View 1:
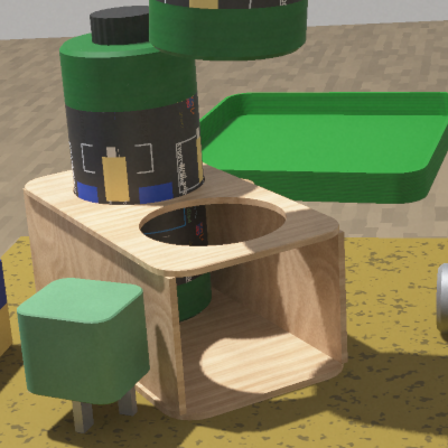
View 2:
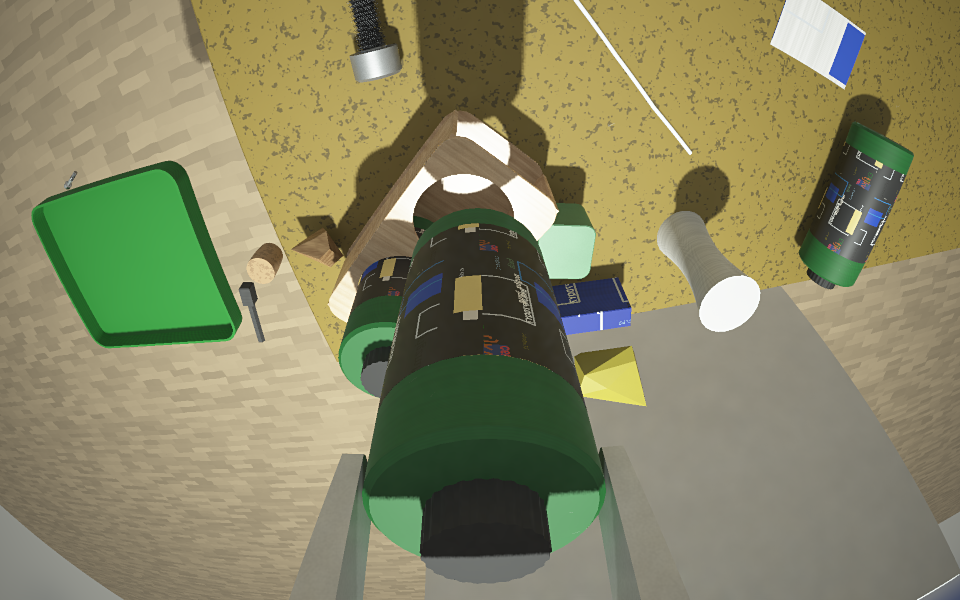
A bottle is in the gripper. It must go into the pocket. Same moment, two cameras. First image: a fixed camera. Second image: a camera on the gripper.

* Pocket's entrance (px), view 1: (212, 220)
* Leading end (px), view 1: (226, 44)
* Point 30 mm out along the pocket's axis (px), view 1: (207, 151)
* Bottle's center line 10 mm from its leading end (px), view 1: (227, 18)
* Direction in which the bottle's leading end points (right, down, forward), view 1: [0.01, 0.92, 0.39]
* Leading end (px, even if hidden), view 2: (477, 268)
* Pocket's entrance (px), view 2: (463, 221)
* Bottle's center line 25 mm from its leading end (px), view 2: (478, 296)
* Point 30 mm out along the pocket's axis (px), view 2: (463, 246)
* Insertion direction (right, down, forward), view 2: [-0.02, -0.59, 0.81]
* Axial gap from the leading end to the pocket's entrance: 76.1 mm
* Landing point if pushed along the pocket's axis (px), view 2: (475, 200)
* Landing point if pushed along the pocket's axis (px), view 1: (237, 228)
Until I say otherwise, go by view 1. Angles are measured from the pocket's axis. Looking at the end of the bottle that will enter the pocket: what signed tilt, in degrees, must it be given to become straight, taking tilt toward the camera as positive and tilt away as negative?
2°
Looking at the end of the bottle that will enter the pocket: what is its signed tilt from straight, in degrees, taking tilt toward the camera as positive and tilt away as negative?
-2°
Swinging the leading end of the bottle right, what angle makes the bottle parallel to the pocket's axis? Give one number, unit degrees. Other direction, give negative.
5
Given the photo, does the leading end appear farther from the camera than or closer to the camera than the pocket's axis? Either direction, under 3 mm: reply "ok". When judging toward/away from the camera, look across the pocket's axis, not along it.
Closer
